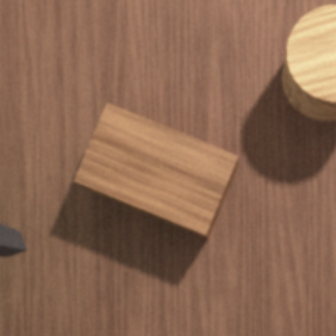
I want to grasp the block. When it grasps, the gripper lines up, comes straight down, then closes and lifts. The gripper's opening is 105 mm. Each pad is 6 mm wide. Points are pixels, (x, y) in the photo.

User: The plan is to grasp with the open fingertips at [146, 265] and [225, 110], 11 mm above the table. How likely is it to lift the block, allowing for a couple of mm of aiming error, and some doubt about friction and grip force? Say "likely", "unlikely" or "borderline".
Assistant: likely
